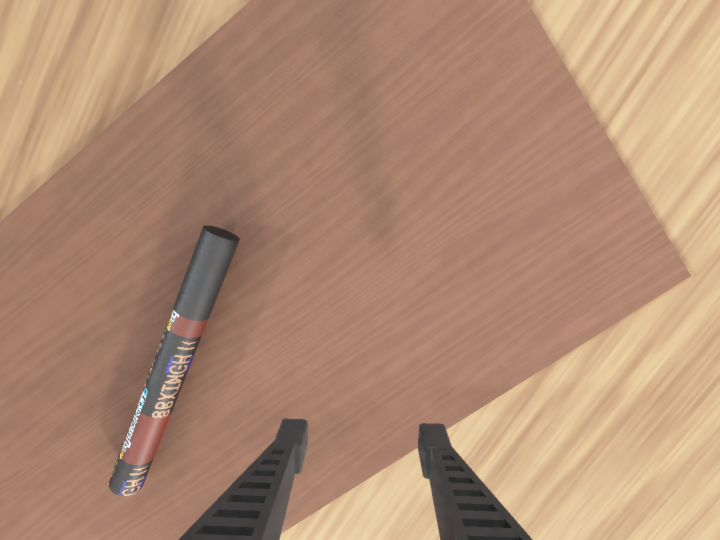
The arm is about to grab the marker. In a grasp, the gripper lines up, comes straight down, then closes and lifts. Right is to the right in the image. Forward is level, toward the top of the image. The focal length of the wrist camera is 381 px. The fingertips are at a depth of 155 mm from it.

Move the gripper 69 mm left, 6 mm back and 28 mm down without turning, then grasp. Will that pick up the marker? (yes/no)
no

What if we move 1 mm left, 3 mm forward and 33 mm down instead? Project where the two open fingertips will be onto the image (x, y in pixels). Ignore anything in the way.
(315, 387) and (407, 390)

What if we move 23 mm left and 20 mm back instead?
(255, 474) and (362, 478)

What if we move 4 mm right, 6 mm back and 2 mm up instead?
(317, 450) and (428, 453)
